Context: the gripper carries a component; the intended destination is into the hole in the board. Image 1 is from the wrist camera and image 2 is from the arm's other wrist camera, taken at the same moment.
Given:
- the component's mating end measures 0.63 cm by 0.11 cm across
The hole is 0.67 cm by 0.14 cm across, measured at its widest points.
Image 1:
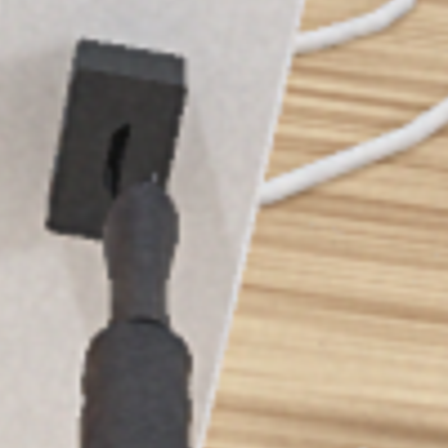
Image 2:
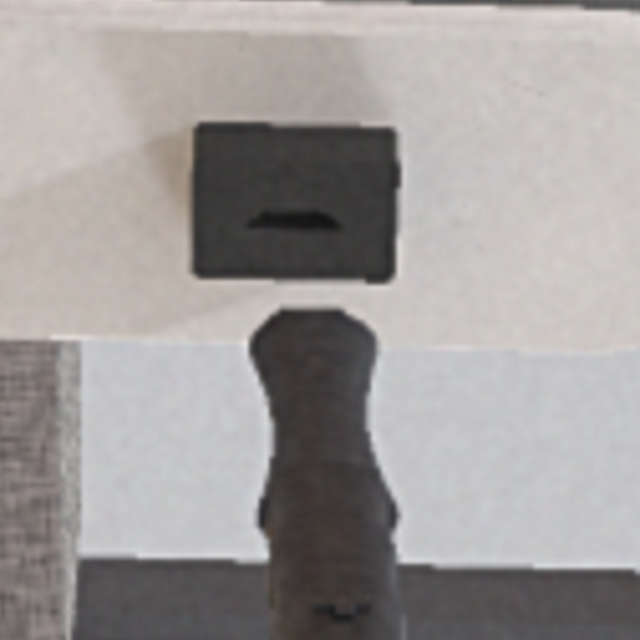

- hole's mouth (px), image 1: (115, 160)
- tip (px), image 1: (141, 208)
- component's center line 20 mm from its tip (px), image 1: (138, 319)
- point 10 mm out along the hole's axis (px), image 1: (113, 212)
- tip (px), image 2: (310, 314)
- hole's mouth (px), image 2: (294, 220)
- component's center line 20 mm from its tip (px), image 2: (322, 450)
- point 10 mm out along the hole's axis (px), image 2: (295, 281)
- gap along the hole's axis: 11 mm
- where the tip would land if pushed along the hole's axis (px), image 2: (309, 247)
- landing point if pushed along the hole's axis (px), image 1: (142, 152)

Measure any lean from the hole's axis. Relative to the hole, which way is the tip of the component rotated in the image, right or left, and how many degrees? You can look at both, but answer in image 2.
Left, 2 degrees

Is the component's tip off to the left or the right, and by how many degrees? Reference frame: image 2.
The left, 2°

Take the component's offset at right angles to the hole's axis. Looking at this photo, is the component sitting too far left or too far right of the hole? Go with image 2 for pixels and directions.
It's sitting too far right.

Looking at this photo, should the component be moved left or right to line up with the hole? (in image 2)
It should be moved left.

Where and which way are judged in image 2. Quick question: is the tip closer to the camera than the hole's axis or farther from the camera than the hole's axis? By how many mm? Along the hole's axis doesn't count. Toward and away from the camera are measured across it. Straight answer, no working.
2 mm farther

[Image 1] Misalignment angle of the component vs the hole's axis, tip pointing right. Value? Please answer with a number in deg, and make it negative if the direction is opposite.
0
